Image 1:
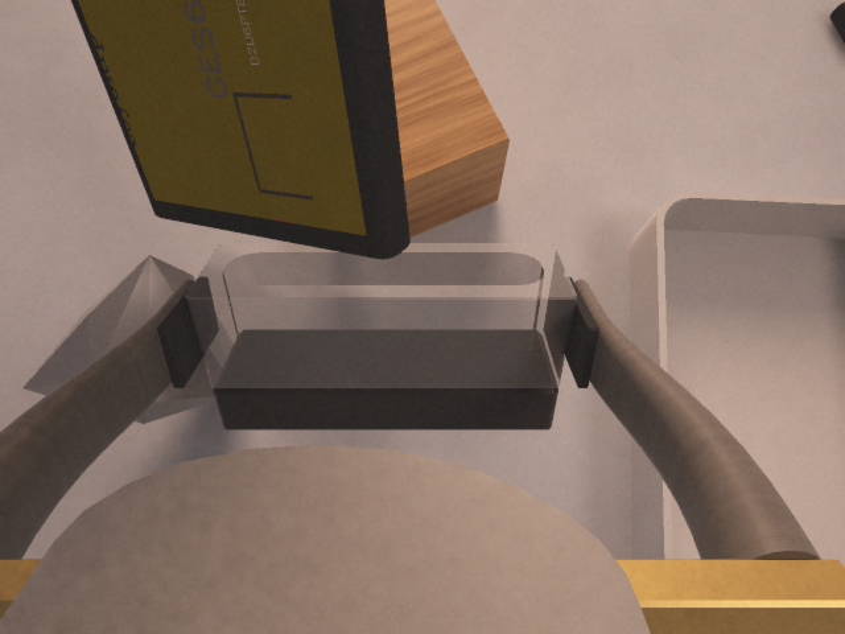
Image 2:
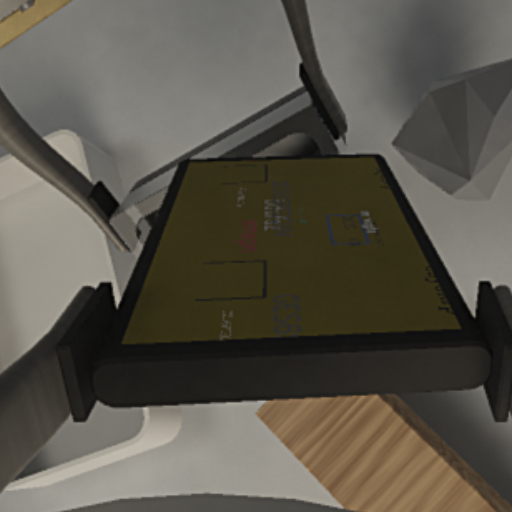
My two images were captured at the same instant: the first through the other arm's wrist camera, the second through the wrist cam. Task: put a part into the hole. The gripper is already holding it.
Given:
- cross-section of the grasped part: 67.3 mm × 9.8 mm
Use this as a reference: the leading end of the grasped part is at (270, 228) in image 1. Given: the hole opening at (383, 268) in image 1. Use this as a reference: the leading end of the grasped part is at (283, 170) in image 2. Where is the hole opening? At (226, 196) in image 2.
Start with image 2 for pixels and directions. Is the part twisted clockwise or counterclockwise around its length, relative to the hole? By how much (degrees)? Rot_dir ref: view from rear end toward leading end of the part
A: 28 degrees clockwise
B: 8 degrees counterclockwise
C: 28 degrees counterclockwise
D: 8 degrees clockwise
A

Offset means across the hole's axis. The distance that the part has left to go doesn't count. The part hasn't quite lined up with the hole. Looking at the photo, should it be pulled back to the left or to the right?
It should be pulled back to the left.

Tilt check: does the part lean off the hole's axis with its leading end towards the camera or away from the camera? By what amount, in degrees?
away, 4 degrees

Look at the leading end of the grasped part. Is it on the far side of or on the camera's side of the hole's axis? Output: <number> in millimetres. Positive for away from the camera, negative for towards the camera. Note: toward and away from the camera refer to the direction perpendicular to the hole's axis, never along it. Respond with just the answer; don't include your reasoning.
-18.1

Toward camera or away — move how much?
18.1 mm away from the camera.

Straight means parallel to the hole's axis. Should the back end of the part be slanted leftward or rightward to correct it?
It should be slanted leftward.

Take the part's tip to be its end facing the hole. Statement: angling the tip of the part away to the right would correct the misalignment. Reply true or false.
true
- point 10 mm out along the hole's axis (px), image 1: (382, 227)
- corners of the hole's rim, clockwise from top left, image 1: (234, 252), (536, 252), (548, 285), (215, 285)
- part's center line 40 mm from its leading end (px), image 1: (214, 17)
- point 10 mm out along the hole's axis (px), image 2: (222, 206)
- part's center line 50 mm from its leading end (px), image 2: (286, 223)
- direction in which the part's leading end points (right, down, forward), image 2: [-0.08, -0.48, 0.87]
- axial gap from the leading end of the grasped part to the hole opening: 10.3 mm
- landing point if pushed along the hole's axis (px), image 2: (284, 161)
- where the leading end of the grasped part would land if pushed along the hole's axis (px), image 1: (278, 269)
